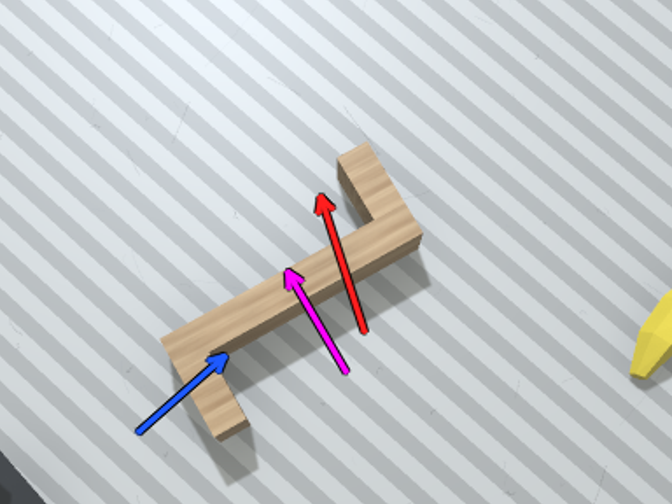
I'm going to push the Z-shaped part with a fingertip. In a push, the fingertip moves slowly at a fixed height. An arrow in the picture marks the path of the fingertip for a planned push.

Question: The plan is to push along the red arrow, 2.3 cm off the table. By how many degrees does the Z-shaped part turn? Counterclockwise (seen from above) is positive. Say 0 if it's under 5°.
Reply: 29
